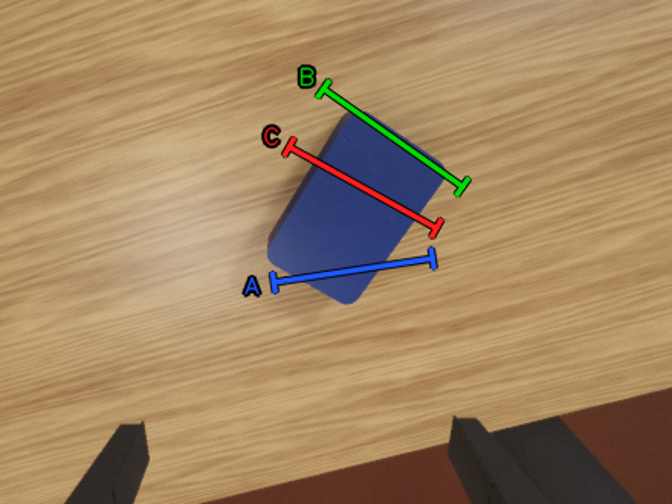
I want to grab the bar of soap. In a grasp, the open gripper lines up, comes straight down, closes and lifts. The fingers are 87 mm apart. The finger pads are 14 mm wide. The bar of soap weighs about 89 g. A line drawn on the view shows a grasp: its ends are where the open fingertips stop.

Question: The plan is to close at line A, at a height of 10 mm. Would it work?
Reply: No
